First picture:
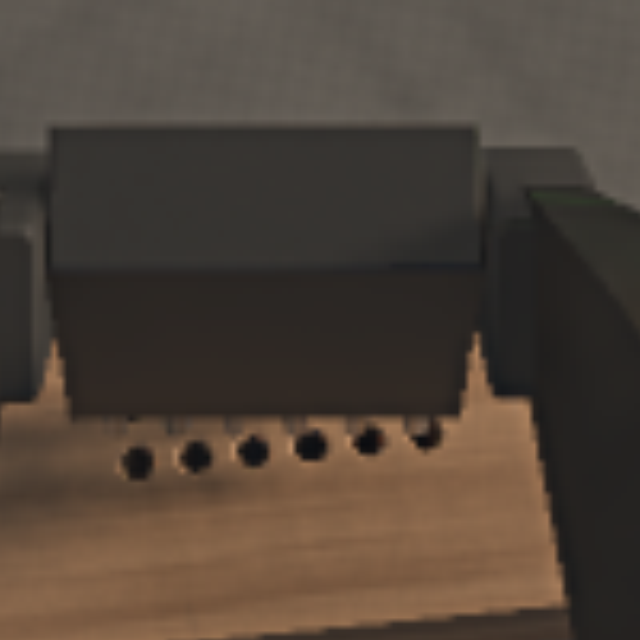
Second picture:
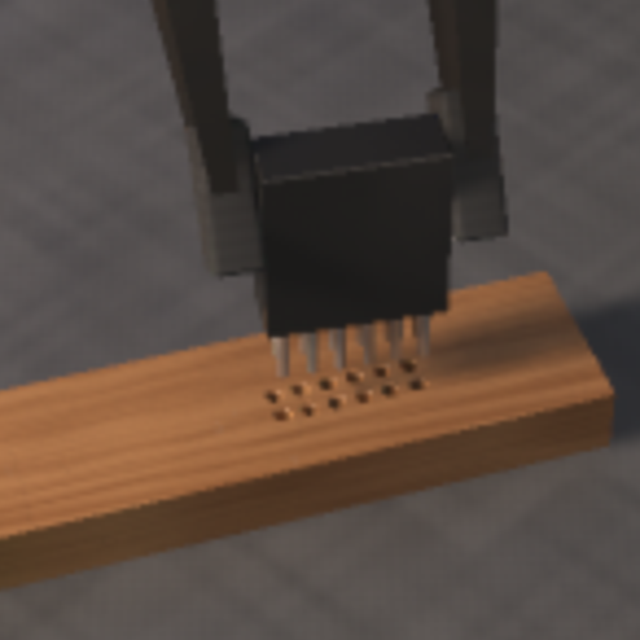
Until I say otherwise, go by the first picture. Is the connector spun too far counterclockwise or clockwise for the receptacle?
Clockwise

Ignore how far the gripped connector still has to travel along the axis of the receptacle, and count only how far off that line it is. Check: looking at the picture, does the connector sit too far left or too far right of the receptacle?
Too far left
